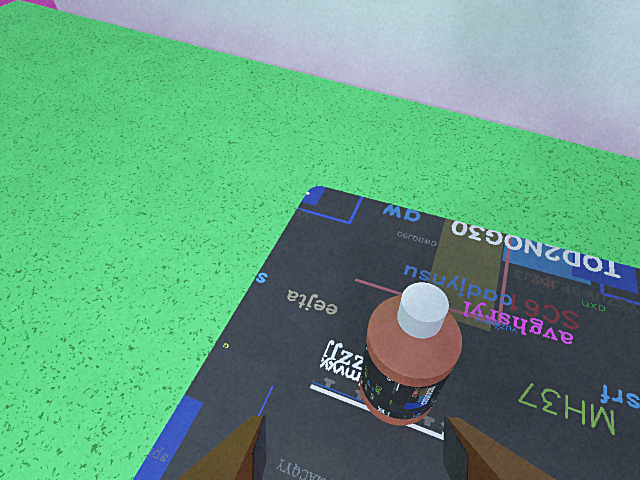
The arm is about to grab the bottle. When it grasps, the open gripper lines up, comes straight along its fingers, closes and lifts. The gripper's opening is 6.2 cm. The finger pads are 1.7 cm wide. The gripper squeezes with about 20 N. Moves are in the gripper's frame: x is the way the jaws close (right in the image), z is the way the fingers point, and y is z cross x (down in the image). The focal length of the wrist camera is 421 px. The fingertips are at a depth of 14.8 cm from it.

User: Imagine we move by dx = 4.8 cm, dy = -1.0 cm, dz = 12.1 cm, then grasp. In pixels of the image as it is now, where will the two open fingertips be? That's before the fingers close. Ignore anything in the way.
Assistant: (368, 318) and (466, 319)

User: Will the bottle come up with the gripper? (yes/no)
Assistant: yes

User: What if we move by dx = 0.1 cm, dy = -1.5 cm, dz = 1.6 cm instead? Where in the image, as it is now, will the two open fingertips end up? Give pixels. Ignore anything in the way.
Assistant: (274, 377) and (435, 378)

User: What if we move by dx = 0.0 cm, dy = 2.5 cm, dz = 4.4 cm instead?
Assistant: (280, 437) and (415, 438)

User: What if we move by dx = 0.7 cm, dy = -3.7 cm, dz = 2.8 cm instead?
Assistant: (291, 313) and (442, 314)

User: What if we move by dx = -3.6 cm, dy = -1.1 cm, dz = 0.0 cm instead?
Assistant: (164, 407) and (341, 408)
